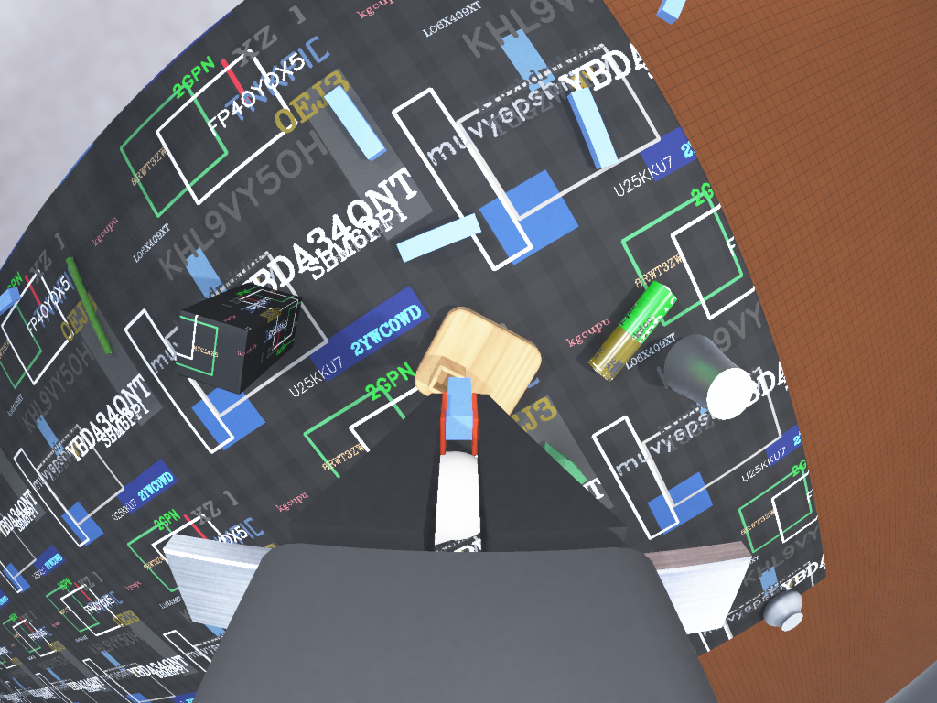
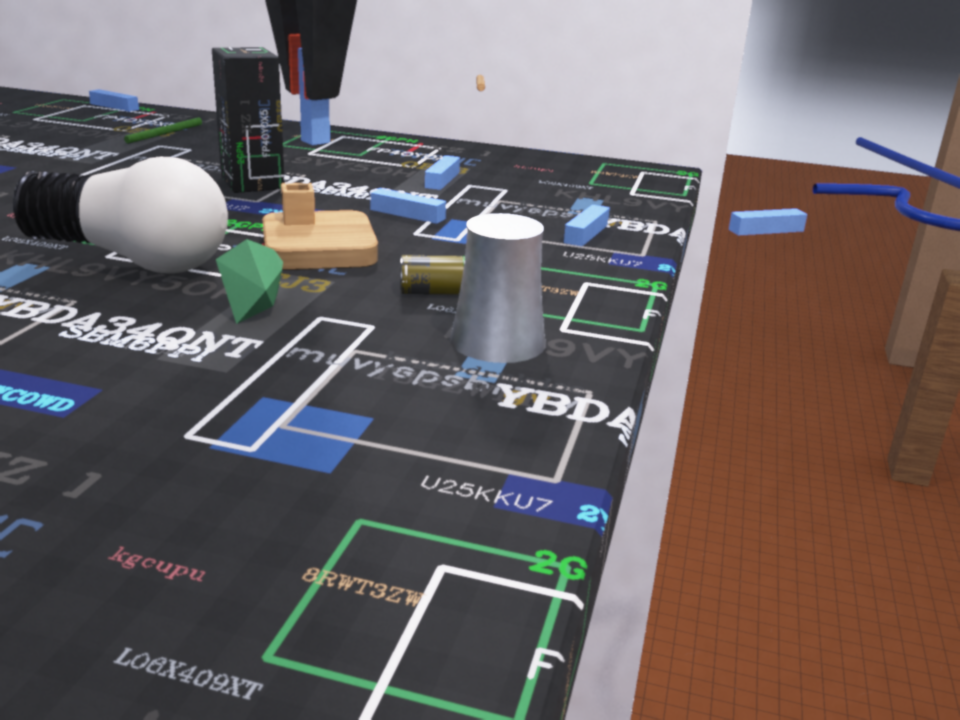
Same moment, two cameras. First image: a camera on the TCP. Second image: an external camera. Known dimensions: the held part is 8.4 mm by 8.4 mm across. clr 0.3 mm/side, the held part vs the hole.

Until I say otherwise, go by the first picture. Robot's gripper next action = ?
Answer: Twist the held part 27 degrees clockwise, as seen from its rear end. Shift the held part 5 mm to the left and 6 mm away from the viewer. Then push it straight in.
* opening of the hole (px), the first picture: (446,384)
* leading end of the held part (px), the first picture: (459,387)
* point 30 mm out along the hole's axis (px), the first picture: (444,412)
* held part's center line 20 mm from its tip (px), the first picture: (459,408)
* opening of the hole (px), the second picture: (297,187)
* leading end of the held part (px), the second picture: (315,141)
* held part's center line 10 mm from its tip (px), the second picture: (315,116)
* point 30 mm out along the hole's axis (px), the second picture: (294,113)
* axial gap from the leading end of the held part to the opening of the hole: 19 mm
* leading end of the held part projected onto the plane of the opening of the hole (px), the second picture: (317,188)
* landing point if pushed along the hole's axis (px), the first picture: (459,371)

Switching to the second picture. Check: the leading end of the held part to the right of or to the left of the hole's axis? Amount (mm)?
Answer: 8 mm right

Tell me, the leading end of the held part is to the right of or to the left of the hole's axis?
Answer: right

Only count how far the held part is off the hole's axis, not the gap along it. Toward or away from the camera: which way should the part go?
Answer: Away from the camera
